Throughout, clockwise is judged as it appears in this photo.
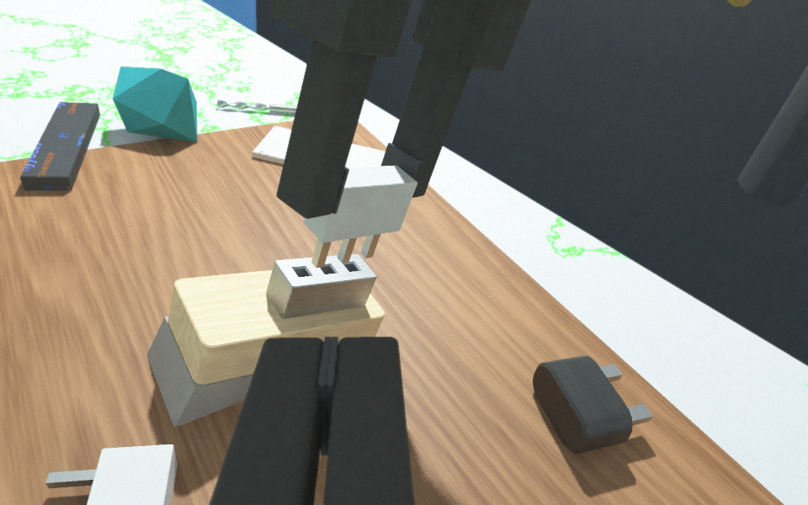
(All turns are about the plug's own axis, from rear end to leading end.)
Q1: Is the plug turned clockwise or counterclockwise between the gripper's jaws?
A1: clockwise
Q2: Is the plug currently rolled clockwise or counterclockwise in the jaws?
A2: clockwise
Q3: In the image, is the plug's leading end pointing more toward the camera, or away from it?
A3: away
